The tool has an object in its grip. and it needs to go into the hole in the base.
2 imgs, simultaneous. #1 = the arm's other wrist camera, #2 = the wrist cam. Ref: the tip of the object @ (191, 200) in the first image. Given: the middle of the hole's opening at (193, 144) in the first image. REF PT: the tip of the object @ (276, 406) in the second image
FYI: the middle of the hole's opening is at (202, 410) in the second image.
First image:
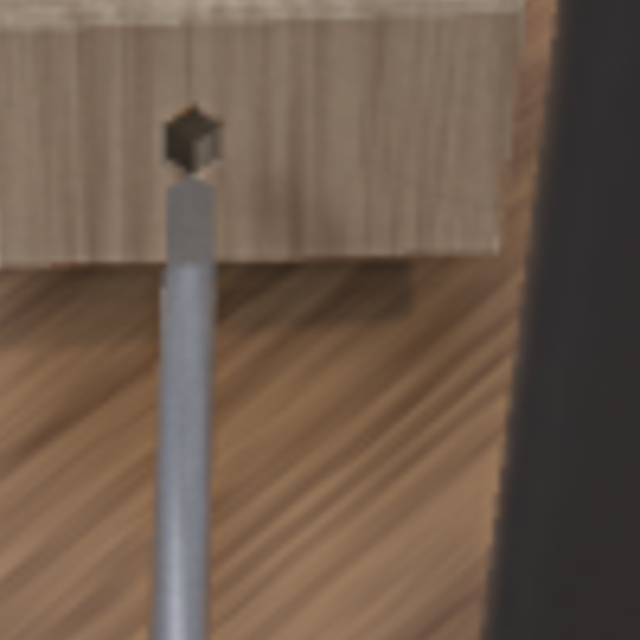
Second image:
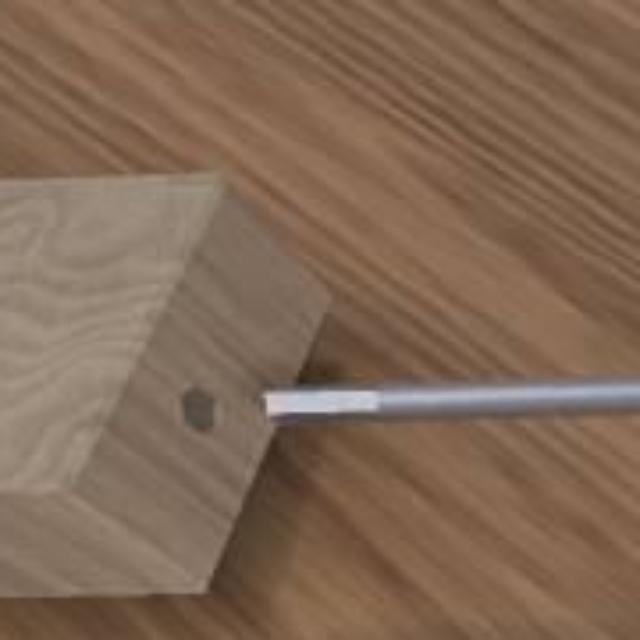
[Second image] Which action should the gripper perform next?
It's lined up and straight, so push it straight in.
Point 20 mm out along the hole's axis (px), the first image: (188, 329)
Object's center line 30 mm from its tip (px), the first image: (182, 500)
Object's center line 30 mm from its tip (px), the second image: (617, 395)
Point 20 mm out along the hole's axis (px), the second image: (427, 403)
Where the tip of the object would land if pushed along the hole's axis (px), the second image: (200, 408)
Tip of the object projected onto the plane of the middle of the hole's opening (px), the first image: (192, 140)

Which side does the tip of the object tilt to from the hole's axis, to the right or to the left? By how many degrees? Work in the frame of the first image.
0°
